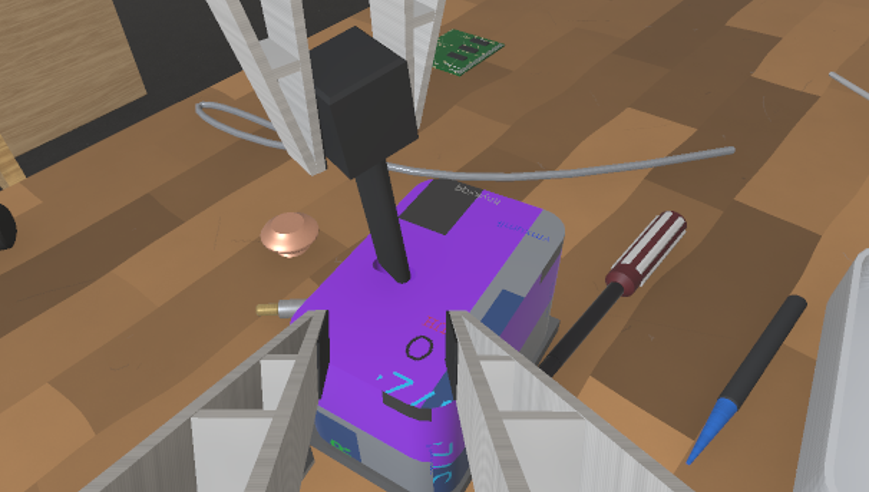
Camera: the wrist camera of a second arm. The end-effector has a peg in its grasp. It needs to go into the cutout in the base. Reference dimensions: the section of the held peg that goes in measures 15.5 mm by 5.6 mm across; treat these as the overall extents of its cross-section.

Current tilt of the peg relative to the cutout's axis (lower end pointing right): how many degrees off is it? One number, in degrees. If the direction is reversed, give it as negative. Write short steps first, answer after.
Lower end at (394, 268)
50 mm back along its center line: (367, 161)
If it were straight, that would be at (384, 144)
The difference has a component of 17.9 px left
At about 3.56 px/mm, that's 17.9 / 3.56 = 5.0 mm
Its tail end leans asin(5.0 / 50) = 6° that way, so its lower end points right
=> 6

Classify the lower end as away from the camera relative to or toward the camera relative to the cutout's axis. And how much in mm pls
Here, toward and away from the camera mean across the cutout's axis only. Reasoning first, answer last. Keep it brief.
Lower end at (394, 268), cutout at (394, 269)
Gap along the axis ≈ 2.4 mm
Pushed straight in, it lands at (394, 273)
Its miss has a component of 4.4 px toward the camera
Scale that way ≈ 2.06 px/mm
Offset = 4.4 / 2.06 = 2.1 mm
=> toward, 2.1 mm

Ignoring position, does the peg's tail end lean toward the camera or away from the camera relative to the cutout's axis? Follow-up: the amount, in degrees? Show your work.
If it were straight, the peg would be seen about 45° from end-on
It's seen about 38° from end-on
Its tail end leans 45 - 38 = 7° toward the camera, so its lower end points away from the camera
=> toward, 7 deg

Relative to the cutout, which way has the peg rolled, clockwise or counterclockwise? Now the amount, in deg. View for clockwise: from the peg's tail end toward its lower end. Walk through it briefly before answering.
Across its lower end, its midline runs from (387, 273) to (400, 264)
Matched to the cutout, that would run from (390, 274) to (398, 262)
So it's rolled about 22° clockwise
=> clockwise, 22 deg
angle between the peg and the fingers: 9 deg
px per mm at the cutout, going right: 2.9
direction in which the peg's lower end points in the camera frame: [0.17, 0.60, 0.79]
